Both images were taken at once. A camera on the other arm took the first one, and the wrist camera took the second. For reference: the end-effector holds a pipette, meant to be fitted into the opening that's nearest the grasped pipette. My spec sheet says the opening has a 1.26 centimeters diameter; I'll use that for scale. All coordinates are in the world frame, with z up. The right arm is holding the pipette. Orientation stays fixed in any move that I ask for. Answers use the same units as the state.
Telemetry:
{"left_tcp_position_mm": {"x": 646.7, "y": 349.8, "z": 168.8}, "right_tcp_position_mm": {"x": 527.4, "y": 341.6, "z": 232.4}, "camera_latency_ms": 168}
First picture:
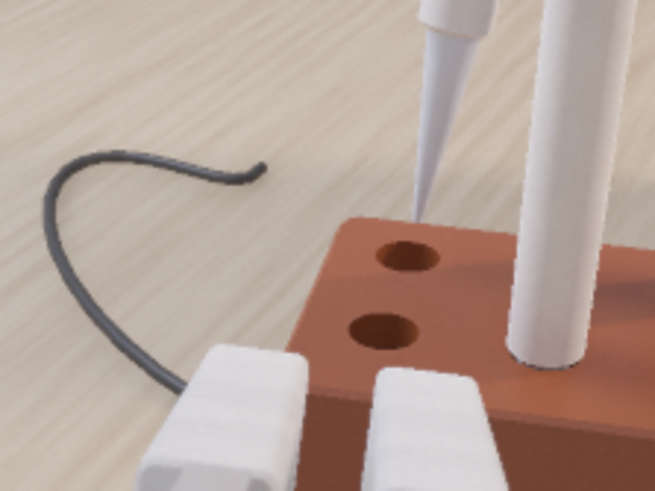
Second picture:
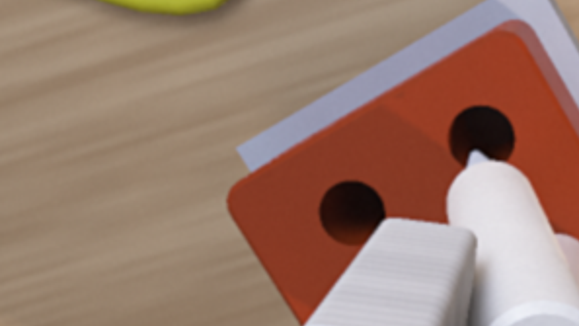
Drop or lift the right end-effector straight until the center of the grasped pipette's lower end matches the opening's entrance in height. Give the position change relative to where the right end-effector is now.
{"x": 0.0, "y": 0.0, "z": -8.6}
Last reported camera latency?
168 ms
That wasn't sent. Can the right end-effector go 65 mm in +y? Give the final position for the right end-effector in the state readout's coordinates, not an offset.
{"x": 527.4, "y": 406.6, "z": 232.4}
